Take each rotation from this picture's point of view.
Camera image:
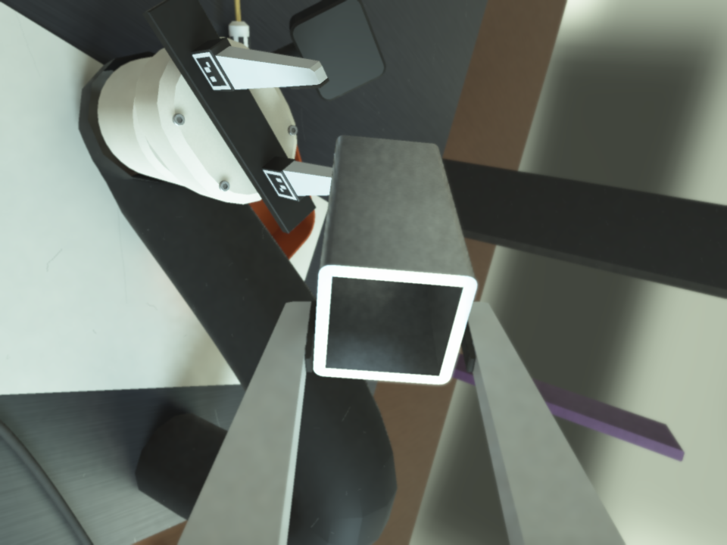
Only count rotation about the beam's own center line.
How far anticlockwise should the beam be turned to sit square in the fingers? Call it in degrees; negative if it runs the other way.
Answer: +6
